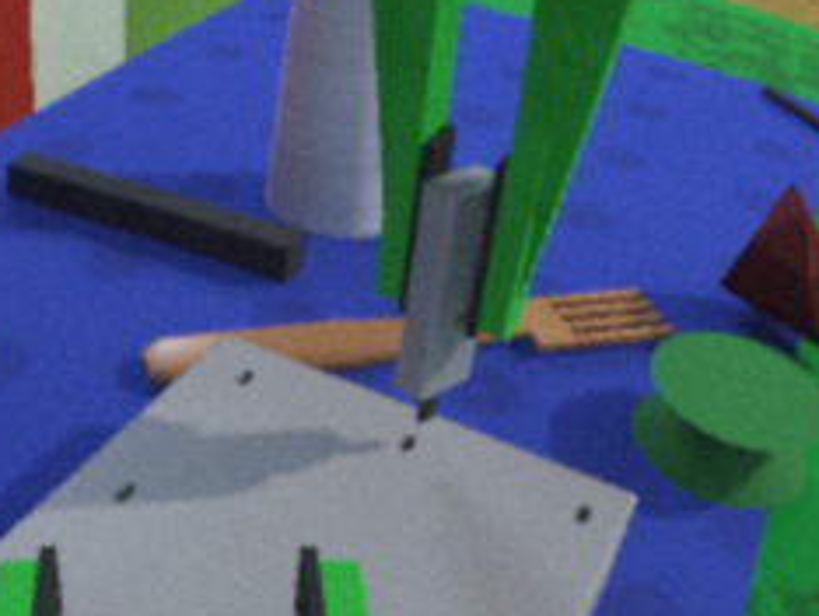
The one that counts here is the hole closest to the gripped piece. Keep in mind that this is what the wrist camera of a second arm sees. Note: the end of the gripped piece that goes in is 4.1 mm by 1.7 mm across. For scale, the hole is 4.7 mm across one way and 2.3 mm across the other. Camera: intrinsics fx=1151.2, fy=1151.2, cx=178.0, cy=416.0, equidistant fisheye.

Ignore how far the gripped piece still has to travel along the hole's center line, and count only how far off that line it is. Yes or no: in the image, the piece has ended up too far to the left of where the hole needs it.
No
